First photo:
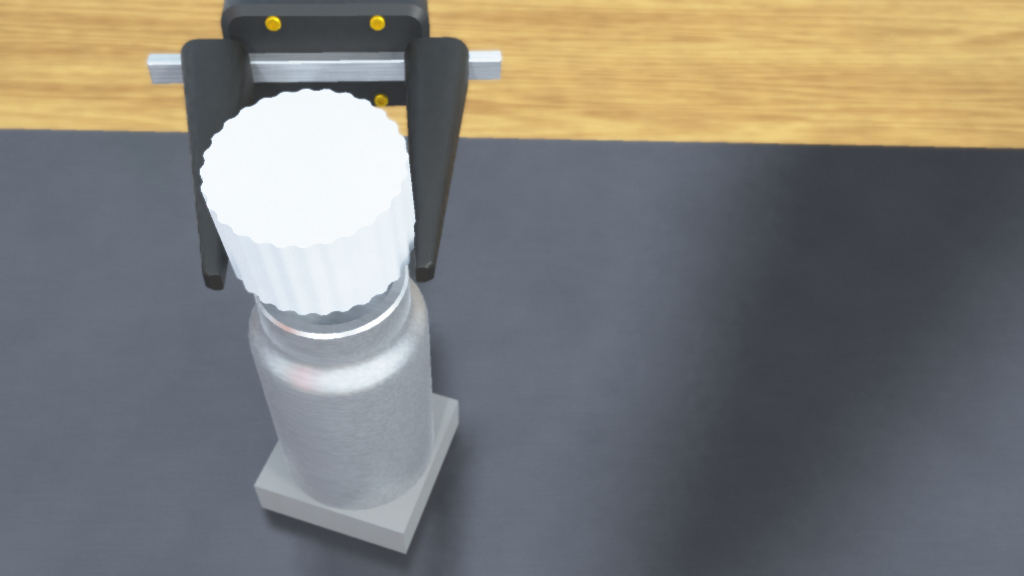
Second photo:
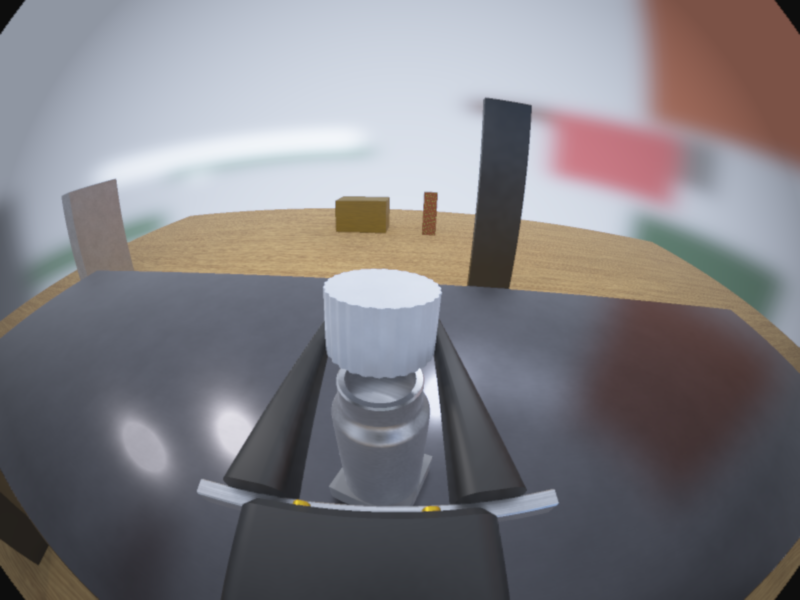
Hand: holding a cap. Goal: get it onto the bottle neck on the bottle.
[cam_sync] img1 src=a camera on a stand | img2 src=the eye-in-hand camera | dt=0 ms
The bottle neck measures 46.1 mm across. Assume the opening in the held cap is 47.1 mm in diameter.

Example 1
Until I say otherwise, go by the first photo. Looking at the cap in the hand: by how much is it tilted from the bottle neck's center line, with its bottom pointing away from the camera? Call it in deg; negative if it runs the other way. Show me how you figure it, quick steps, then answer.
Bottom at [323, 235]
30 mm back along its center line: [305, 166]
If it were straight, that would be at [309, 157]
The difference has a component of 7.9 px toward the camera
At about 2.71 px/mm, that's 7.9 / 2.71 = 2.9 mm
Its rear end leans asin(2.9 / 30) = 6° that way, so its bottom points away from the camera
=> 6

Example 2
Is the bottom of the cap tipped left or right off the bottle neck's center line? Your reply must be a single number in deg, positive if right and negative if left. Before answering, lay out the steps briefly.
Bottom at [323, 235]
30 mm back along its center line: [305, 166]
If it were straight, that would be at [309, 157]
The difference has a component of 5.4 px left
At about 3.98 px/mm, that's 5.4 / 3.98 = 1.4 mm
Its rear end leans asin(1.4 / 30) = 3° that way, so its bottom points right
=> 3

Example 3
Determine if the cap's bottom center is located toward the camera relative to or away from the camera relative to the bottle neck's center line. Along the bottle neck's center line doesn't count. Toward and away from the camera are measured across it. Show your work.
The first photo: bottom at [323, 235], bottle neck at [331, 274]
The second photo: bottom at [380, 346], bottle neck at [380, 376]
Let g be the gap along the axis, d the offset away from the first photo's camera, and s the offset to the right in the first photo
s ≈ -0.3 mm
In the first photo it looks 11.0 mm out along the axis: 0.64 g + 0.77 d = 11.0
In the second photo it looks 14.9 mm out along the axis: 0.74 g - 0.67 d - 0.06 s = 14.9
Solving: g = 18.9 mm, d = -1.4 mm
=> toward

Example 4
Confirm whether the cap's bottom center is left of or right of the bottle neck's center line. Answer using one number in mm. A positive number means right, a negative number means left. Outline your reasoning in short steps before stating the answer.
Bottom at [323, 235], bottle neck at [331, 274]
Gap along the axis ≈ 18.8 mm
Pushed straight on, it lands at [330, 277]
Its miss has a component of 1.0 px left
Scale that way ≈ 3.41 px/mm
Offset = 1.0 / 3.41 = 0.3 mm
=> -0.3
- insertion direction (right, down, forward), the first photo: [-0.04, 0.62, 0.78]
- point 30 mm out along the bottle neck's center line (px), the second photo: [379, 328]
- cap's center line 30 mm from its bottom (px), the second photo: [382, 287]
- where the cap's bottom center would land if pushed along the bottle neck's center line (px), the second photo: [380, 374]

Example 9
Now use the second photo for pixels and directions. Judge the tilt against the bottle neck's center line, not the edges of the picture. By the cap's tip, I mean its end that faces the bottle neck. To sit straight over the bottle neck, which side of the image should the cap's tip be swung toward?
Right

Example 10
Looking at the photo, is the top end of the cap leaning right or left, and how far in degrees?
Right, 2°
